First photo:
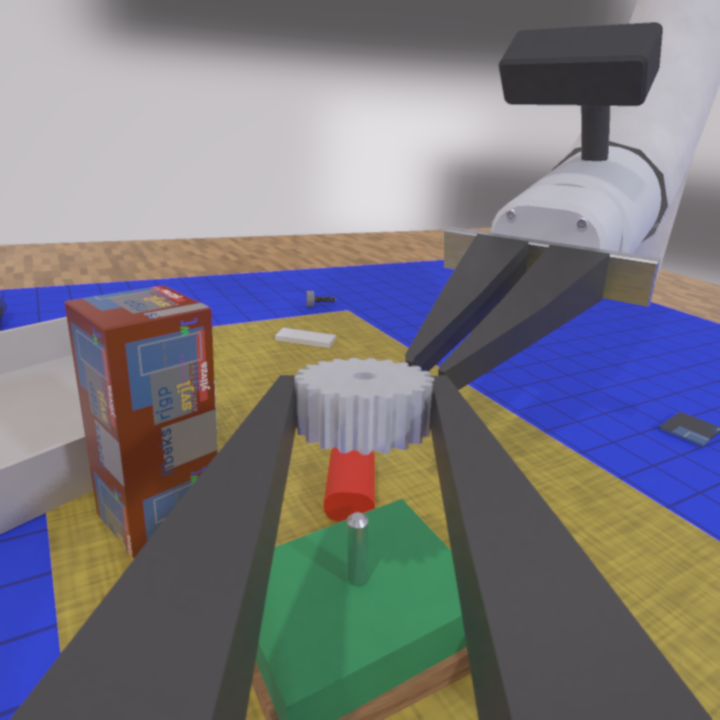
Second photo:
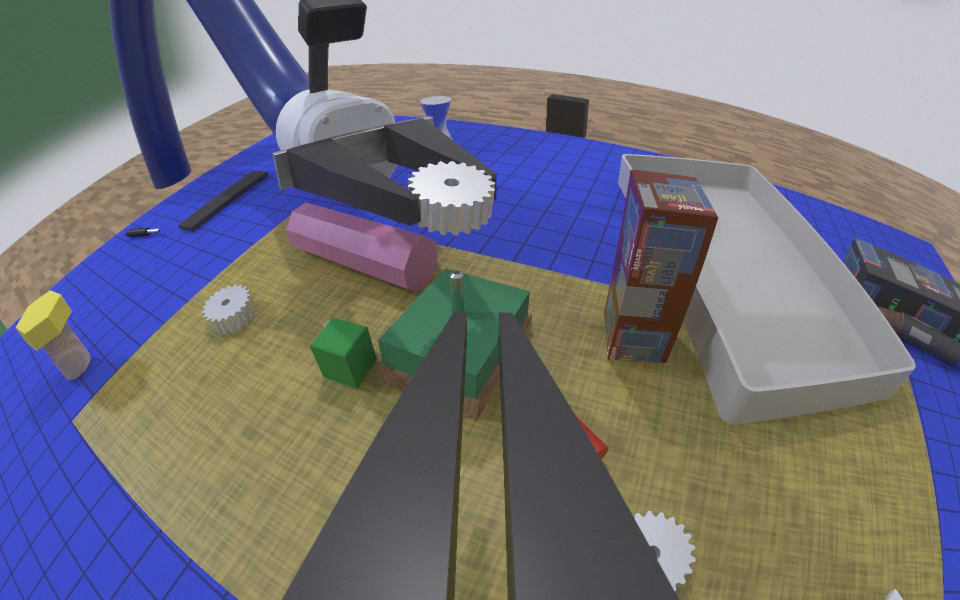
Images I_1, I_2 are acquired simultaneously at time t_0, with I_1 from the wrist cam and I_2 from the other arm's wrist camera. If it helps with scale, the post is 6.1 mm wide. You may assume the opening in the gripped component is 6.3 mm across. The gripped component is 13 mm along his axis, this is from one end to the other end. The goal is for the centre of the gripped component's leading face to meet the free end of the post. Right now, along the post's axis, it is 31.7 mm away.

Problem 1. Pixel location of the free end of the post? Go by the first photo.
[357, 516]

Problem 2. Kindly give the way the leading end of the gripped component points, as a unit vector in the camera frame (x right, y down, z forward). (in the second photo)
[-0.09, 0.68, 0.73]

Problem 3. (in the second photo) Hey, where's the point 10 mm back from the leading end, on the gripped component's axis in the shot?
[451, 189]

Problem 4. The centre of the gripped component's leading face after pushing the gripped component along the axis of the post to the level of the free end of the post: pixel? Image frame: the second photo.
[452, 272]

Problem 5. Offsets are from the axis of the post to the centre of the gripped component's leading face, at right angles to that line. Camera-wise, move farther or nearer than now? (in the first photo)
Farther

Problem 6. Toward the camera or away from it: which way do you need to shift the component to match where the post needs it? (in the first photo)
Away

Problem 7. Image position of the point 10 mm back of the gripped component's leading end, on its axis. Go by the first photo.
[364, 388]

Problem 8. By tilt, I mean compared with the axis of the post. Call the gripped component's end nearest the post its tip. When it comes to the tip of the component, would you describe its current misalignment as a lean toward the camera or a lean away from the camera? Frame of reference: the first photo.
Toward

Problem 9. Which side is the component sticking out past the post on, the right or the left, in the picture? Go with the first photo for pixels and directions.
right

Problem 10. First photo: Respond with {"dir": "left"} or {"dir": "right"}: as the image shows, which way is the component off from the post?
{"dir": "right"}

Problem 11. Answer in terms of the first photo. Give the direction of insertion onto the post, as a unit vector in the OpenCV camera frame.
[0.00, 0.90, 0.43]

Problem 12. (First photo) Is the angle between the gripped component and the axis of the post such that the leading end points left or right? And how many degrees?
Left, 1 degree

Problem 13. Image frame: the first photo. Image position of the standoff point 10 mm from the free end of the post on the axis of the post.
[357, 488]

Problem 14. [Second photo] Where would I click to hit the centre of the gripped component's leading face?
[449, 209]

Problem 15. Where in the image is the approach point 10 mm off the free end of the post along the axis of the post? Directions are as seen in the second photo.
[455, 253]

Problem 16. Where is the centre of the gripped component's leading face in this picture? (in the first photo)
[363, 425]

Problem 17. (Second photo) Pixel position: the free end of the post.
[456, 272]

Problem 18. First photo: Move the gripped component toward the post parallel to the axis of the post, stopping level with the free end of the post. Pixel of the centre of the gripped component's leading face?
[362, 520]

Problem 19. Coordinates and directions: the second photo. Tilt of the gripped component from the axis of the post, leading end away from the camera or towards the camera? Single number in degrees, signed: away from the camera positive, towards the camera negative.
+10

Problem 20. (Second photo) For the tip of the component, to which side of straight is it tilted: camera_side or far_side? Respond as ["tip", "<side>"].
["tip", "far_side"]
